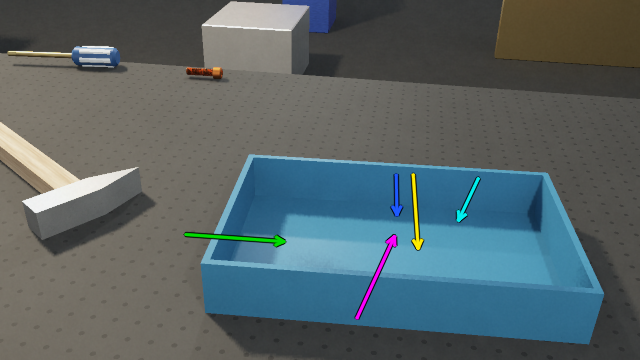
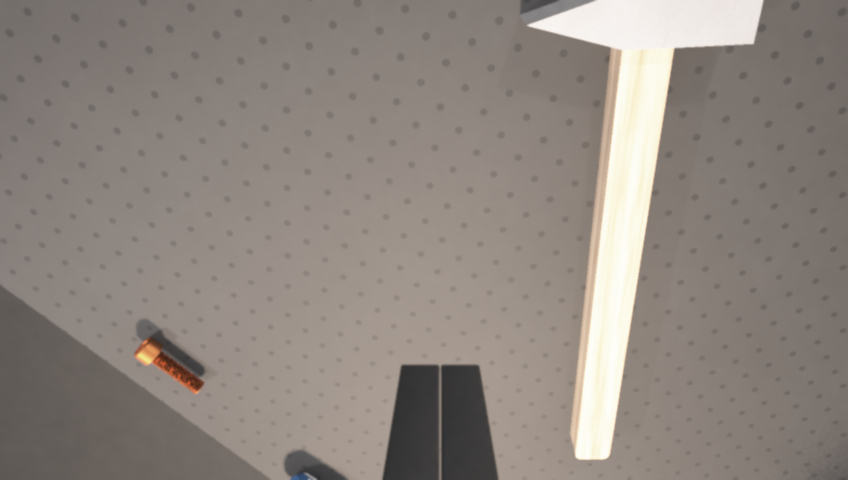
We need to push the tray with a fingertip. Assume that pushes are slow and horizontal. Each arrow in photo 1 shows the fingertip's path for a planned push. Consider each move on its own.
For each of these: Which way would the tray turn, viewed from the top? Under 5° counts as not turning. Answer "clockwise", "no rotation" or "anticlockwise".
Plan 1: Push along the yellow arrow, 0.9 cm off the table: clockwise
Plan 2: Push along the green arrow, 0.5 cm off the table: no rotation
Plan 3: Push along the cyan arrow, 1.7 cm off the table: clockwise
